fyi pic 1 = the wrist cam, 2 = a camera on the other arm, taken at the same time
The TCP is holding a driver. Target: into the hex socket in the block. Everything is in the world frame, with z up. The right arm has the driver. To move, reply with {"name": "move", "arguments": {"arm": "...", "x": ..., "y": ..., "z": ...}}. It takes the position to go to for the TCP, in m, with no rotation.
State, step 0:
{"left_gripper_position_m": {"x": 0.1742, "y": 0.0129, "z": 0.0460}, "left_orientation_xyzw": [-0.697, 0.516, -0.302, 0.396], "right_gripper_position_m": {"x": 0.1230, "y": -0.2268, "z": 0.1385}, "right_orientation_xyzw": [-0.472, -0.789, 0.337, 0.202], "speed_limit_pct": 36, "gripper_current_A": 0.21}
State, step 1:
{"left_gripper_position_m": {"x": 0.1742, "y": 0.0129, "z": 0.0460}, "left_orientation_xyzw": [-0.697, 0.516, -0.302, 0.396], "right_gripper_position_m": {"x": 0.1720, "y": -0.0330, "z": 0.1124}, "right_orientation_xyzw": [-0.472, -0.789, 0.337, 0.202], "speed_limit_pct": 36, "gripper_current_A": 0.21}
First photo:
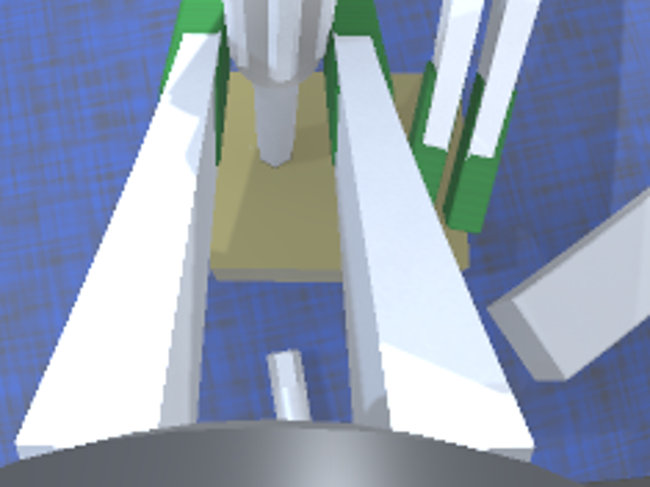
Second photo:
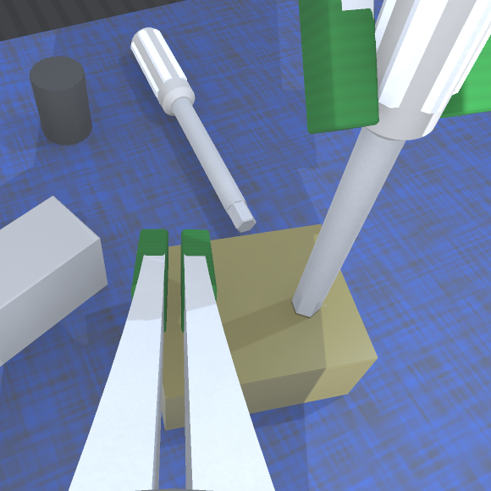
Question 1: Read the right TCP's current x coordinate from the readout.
0.1720 m
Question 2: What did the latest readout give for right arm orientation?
[-0.472, -0.789, 0.337, 0.202]
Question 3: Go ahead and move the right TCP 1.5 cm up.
{"name": "move", "arguments": {"arm": "right", "x": 0.1720, "y": -0.0330, "z": 0.1274}}
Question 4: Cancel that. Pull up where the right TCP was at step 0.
{"x": 0.1230, "y": -0.2268, "z": 0.1385}
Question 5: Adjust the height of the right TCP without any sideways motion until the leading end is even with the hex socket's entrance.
{"name": "move", "arguments": {"arm": "right", "x": 0.1720, "y": -0.0330, "z": 0.1122}}
